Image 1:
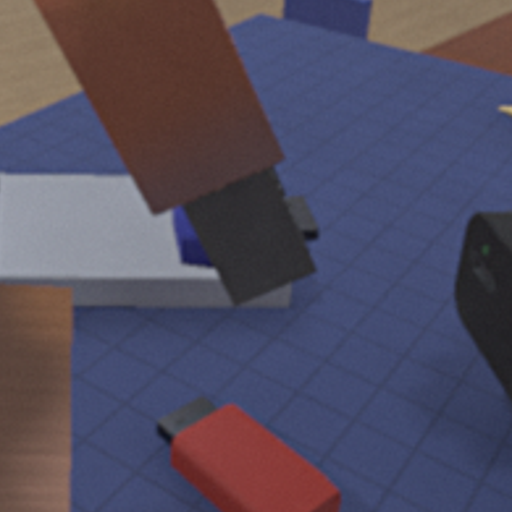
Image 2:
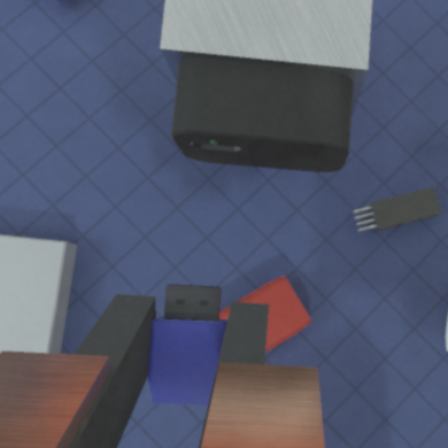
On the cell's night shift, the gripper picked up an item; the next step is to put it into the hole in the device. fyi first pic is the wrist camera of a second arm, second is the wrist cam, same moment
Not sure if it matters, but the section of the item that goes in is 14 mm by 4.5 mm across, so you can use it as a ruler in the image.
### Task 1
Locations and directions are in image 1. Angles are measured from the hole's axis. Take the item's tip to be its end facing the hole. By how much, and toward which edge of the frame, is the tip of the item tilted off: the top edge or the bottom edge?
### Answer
4° toward the top edge

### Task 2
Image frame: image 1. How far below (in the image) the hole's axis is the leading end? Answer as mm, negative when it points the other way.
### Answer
-11.7

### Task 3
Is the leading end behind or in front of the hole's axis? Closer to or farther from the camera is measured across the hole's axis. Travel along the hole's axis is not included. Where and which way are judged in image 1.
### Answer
in front

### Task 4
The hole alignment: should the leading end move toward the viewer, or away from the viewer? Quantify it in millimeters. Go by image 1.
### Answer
away, 7.3 mm

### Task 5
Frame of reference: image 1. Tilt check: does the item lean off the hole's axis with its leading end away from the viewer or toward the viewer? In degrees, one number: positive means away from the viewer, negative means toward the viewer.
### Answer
-2
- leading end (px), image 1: (311, 220)
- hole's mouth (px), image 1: (482, 270)
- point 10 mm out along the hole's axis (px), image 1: (441, 270)
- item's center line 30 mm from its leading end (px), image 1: (178, 231)
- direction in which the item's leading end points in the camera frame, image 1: [0.99, -0.07, 0.08]
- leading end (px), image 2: (194, 285)
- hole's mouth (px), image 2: (216, 147)
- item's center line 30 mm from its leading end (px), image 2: (187, 398)
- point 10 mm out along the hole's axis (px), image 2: (213, 179)
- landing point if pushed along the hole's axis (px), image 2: (209, 132)
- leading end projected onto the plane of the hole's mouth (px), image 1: (493, 219)
